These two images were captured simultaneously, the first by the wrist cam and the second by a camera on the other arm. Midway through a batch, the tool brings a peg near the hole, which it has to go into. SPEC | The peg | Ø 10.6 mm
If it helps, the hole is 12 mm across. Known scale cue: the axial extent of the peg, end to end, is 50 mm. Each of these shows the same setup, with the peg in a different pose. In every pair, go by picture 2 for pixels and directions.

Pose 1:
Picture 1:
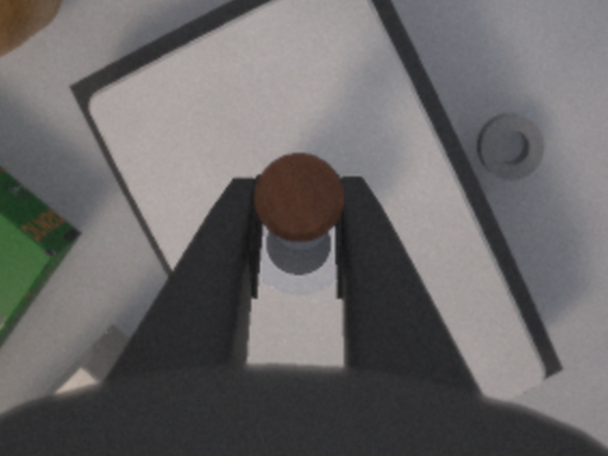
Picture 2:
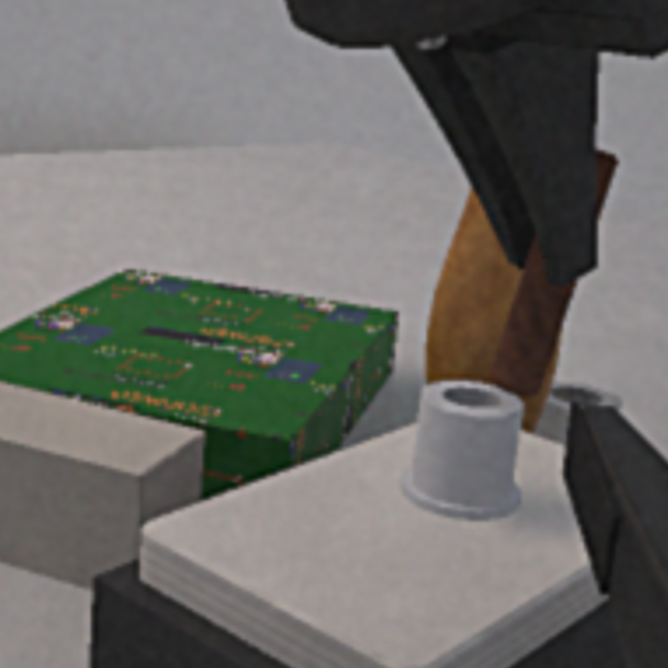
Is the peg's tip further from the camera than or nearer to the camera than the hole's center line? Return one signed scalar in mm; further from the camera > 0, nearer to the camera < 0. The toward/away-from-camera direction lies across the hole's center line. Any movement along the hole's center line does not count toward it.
5
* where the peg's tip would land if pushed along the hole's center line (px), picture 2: [511, 394]
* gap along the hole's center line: 1 mm

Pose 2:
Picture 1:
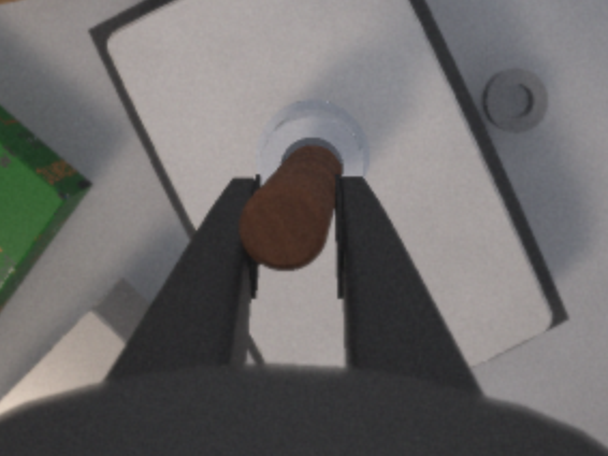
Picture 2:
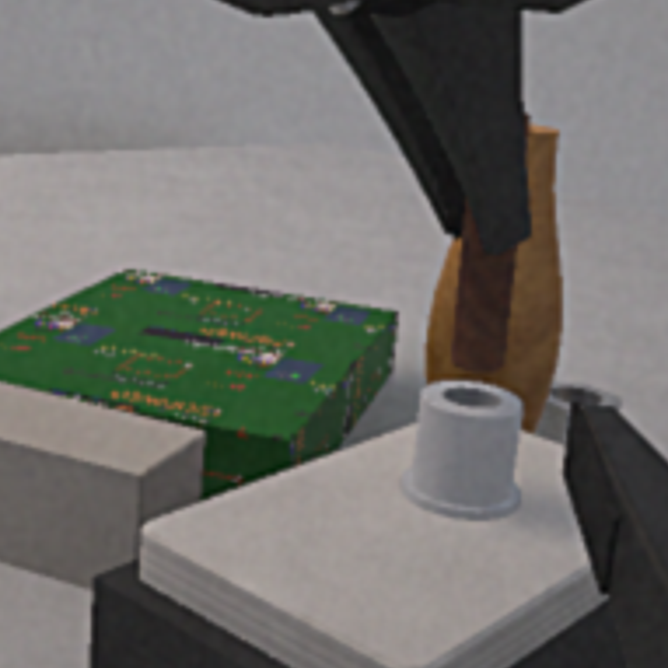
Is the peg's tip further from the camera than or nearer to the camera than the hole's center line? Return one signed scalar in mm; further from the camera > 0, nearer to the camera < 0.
0
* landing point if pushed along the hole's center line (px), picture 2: [473, 397]
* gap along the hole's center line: 6 mm
